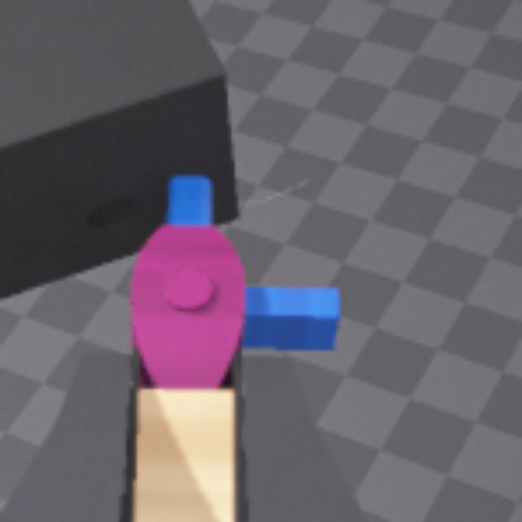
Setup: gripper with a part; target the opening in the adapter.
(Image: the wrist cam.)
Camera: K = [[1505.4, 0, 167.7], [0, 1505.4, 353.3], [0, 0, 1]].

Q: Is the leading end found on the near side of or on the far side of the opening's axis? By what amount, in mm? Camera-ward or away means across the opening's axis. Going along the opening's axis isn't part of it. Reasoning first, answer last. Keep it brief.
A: Leading end at (190, 184), opening at (112, 213)
Gap along the axis ≈ 0.8 mm
Pushed straight in, it lands at (187, 178)
Its miss has a component of 1.4 px to the near side
Scale that way ≈ 6.91 px/mm
Offset = 1.4 / 6.91 = 0.2 mm
=> 0.2 mm to the near side

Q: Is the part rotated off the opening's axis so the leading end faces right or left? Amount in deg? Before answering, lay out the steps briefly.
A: Leading end at (190, 184)
30 mm back along its center line: (184, 478)
If it were straight, that would be at (316, 455)
The difference has a component of 130.4 px left
At about 12.65 px/mm, that's 130.4 / 12.65 = 10.3 mm
Its rear end leans asin(10.3 / 30) = 20° that way, so its leading end points right
=> 20 degrees right
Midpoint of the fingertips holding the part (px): (186, 387)
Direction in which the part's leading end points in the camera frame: [0.02, -0.84, 0.55]
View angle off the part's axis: 50 degrees
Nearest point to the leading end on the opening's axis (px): (115, 219)
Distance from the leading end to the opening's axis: 7.4 mm
